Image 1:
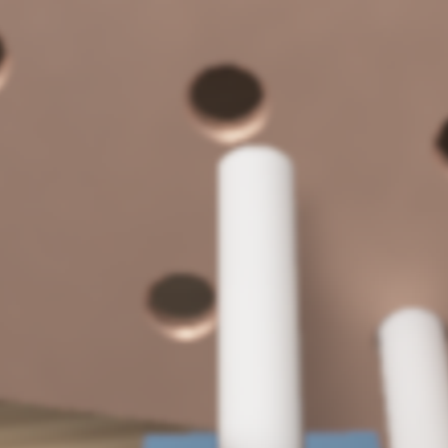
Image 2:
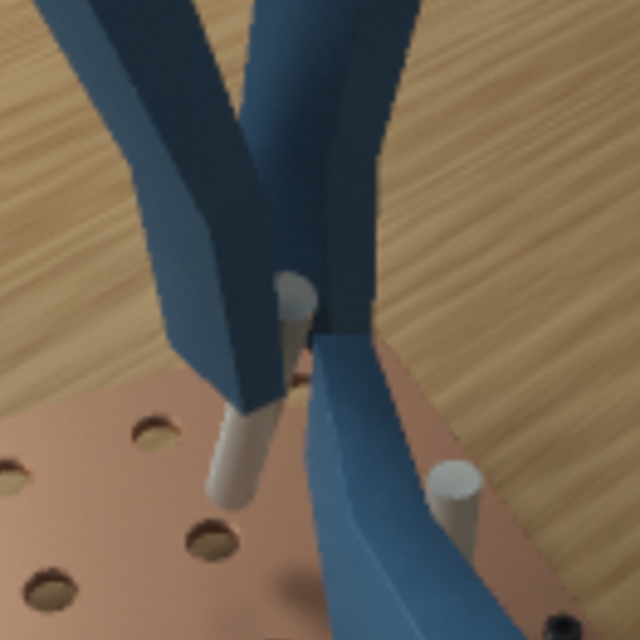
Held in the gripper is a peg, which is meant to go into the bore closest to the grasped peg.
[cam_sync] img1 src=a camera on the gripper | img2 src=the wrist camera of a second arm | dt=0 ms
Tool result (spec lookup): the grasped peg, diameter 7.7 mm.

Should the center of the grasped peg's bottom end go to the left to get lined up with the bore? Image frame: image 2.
Yes
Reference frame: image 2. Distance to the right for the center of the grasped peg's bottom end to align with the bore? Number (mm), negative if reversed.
-3.3
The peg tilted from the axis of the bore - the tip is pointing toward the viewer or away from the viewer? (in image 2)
Away
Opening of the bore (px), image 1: [226, 102]
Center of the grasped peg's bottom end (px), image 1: [256, 171]
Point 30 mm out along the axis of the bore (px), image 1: [228, 265]
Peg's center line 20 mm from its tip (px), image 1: [259, 333]
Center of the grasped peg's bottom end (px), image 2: [230, 489]
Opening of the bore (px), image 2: [213, 540]
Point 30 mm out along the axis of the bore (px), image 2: [203, 405]
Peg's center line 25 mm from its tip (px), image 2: [254, 409]
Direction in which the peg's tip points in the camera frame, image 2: [-0.12, 0.55, 0.83]
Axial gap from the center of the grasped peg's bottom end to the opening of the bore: 11.3 mm
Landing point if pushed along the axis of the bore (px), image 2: [233, 537]
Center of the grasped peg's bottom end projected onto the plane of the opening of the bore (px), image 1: [254, 113]
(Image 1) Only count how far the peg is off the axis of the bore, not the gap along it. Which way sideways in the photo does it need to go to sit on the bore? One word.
left
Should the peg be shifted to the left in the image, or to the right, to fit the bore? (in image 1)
It should be shifted to the left.
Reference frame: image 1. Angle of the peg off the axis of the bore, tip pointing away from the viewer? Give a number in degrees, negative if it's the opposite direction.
-19
